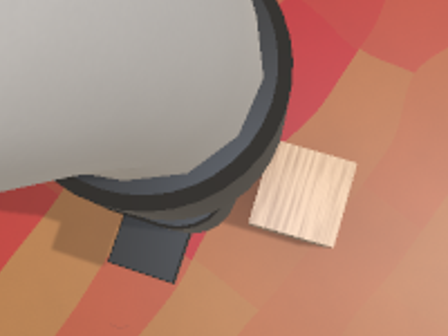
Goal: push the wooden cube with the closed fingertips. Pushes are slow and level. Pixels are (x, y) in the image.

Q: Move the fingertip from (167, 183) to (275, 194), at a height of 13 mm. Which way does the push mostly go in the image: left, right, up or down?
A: right

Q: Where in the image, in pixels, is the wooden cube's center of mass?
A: (300, 195)

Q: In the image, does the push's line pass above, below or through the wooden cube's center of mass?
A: Through it

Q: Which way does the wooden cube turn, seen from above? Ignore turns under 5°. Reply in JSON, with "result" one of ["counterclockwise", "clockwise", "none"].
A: {"result": "none"}
